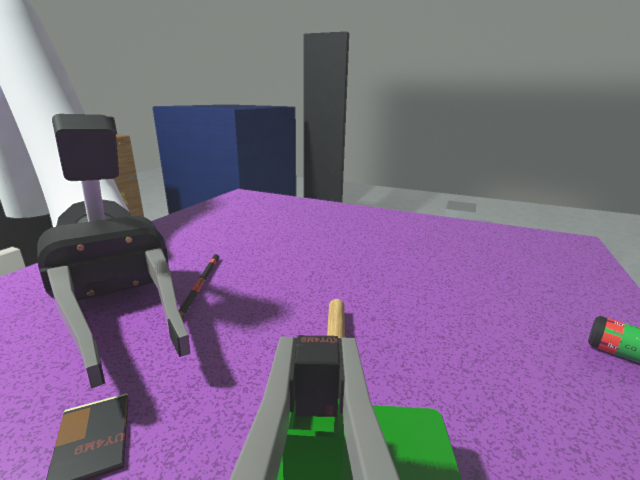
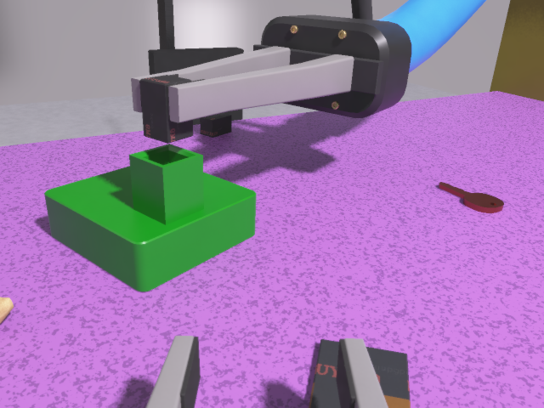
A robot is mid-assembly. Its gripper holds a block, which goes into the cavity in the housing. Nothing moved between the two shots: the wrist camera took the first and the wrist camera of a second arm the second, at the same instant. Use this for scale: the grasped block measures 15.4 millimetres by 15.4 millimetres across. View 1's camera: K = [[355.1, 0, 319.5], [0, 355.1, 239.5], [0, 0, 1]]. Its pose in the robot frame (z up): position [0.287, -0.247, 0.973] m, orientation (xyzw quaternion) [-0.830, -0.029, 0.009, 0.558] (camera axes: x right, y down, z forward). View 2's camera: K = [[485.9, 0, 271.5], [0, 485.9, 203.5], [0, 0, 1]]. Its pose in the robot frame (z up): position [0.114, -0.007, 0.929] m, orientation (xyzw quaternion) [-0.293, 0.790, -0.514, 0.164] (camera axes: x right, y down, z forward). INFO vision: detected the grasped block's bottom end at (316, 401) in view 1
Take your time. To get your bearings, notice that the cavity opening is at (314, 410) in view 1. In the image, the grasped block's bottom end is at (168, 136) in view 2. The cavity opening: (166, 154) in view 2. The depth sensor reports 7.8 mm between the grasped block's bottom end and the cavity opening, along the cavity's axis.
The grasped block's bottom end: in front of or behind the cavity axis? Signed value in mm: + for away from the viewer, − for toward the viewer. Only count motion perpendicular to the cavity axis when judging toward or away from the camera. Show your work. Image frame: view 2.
View 2: leading end at (168, 136), cavity at (166, 154)
View 1: leading end at (316, 401), cavity at (314, 410)
Let g be the gap along the axis, d the offset away from view 2's camera, and s the offset to the right in view 2
s ≈ 1.5 mm
In view 2 it looks 8.2 mm out along the axis: 0.95 g + 0.33 d = 8.2
In view 1 it looks 0.6 mm across the axis (right is positive): 0.74 d - 0.67 s = 0.6
Solving: g = 7.9 mm, d = 2.2 mm
So: 2.2
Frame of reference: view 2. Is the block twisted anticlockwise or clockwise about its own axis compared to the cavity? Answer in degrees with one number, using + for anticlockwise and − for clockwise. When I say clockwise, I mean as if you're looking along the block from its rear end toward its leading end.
3
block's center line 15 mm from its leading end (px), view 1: (317, 370)
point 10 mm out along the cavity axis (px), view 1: (315, 391)
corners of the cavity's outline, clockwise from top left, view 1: (297, 394), (335, 396), (334, 429), (292, 426)
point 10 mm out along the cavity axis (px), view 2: (165, 133)
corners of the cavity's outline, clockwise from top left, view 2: (140, 154), (168, 147), (191, 155), (163, 163)
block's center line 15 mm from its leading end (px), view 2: (167, 103)
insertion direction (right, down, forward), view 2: [-0.04, 0.91, 0.42]
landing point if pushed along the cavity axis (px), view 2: (169, 153)
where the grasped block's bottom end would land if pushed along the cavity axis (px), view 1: (316, 416)
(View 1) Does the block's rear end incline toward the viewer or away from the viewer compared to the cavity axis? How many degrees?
0°
